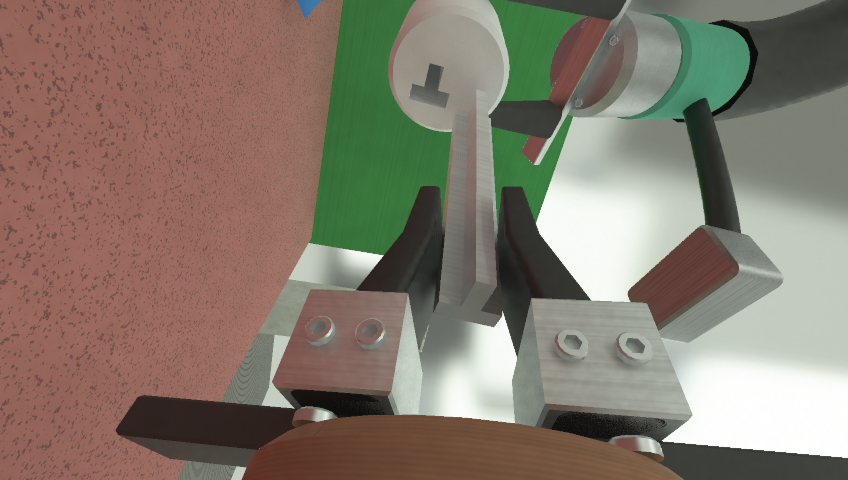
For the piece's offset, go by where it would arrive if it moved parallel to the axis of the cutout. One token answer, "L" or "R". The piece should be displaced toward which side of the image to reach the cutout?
L
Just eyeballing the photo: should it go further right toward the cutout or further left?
It should go further left.
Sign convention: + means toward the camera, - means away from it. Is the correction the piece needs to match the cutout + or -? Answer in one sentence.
The correction is +.
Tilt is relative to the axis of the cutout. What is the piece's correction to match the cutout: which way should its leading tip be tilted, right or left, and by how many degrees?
Left, 2 degrees
